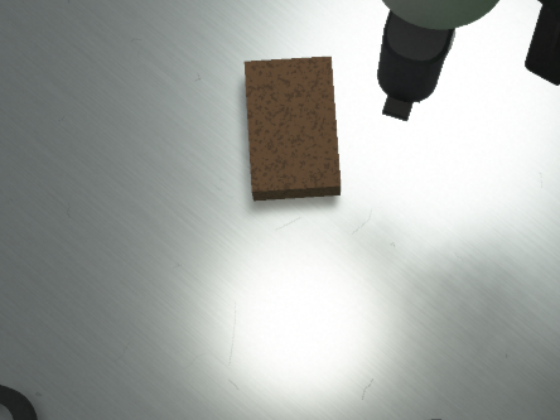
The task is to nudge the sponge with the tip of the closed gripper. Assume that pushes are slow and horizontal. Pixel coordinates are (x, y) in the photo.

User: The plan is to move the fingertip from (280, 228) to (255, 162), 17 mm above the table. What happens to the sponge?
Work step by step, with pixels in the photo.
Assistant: In the photo, it goes mostly up.
The center of mass is at (292, 128).
The push's line passes left of the center of mass.
Pushing up, left of the center of mass, turns it clockwise.
Answer: It slides, and turns clockwise by about 20° (seen from above).
